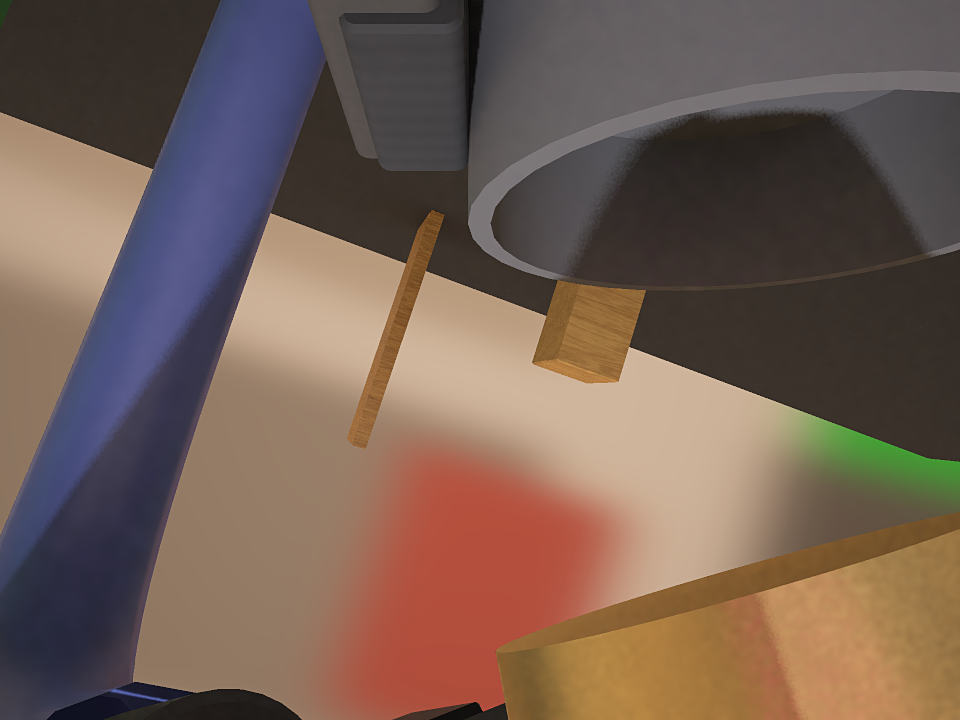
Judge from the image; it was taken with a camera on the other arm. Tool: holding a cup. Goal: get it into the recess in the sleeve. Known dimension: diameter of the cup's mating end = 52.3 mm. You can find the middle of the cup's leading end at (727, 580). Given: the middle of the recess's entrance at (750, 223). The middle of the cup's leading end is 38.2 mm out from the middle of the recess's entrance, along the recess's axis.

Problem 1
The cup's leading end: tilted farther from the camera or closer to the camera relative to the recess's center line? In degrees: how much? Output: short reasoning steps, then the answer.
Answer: If it were straight, the cup would be seen about 98° from end-on
It's seen about 93° from end-on
Its rear end leans 98 - 93 = 5° closer to the camera, so its leading end points farther from the camera
So: Farther, 5°

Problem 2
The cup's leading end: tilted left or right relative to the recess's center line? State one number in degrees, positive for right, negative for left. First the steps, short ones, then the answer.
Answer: Leading end at (727, 580)
10 mm back along its center line: (764, 677)
If it were straight, that would be at (732, 678)
The difference has a component of 32.1 px right
At about 10.19 px/mm, that's 32.1 / 10.19 = 3.2 mm
Its rear end leans asin(3.2 / 10) = 19° that way, so its leading end points left
So: -19

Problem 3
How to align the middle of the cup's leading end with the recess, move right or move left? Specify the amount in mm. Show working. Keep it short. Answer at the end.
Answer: Leading end at (727, 580), recess at (750, 223)
Gap along the axis ≈ 38.2 mm
Pushed straight in, it lands at (712, 239)
Its miss has a component of 38.3 px left
Scale that way ≈ 9.52 px/mm
Offset = 38.3 / 9.52 = 4.0 mm
So: Right, 4.0 mm

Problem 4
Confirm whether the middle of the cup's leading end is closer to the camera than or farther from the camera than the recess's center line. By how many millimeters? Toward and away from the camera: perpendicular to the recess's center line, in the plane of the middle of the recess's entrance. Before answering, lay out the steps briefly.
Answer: Leading end at (727, 580), recess at (750, 223)
Gap along the axis ≈ 38.2 mm
Pushed straight in, it lands at (712, 239)
Its miss has a component of 12.1 px farther from the camera
Scale that way ≈ 2.72 px/mm
Offset = 12.1 / 2.72 = 4.4 mm
So: Farther, 4.4 mm
